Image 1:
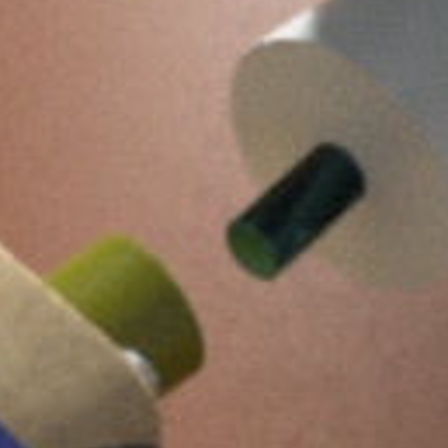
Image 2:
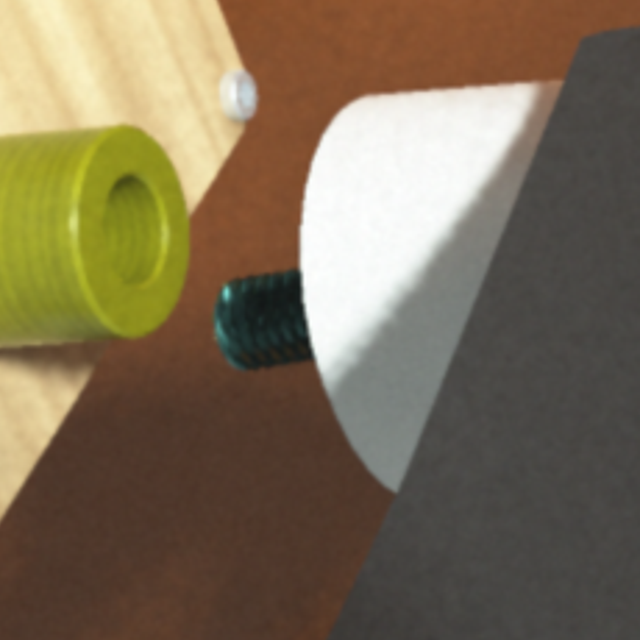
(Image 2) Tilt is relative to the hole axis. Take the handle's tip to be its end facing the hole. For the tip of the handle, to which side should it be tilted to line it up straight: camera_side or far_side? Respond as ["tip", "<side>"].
["tip", "camera_side"]
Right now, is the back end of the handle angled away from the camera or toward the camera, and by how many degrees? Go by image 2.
Toward the camera, 4 degrees
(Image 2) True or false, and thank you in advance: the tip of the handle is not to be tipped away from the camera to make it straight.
True
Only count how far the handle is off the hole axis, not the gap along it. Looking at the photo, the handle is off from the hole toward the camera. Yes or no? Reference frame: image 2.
Yes
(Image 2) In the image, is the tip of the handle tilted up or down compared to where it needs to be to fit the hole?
down
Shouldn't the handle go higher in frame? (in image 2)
Yes
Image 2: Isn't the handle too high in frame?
No
